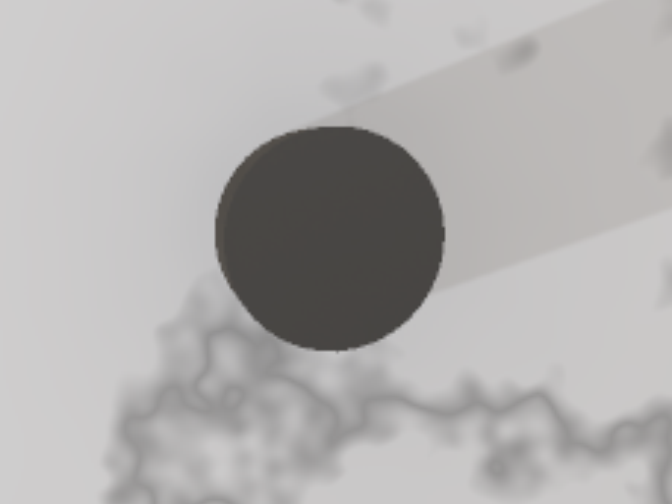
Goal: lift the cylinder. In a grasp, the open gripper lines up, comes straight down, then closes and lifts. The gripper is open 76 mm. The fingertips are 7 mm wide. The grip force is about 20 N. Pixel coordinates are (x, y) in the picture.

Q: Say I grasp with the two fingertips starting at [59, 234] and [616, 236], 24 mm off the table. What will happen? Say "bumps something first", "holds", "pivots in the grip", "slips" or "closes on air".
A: holds
